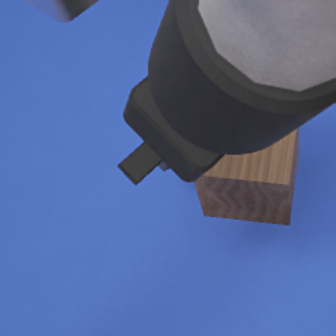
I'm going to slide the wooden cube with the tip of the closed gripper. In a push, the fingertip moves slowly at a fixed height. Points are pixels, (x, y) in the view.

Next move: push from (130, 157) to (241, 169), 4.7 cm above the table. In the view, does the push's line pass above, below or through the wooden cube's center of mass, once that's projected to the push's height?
Below it

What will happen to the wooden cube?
It slides, and turns counterclockwise by about 40° (seen from above).
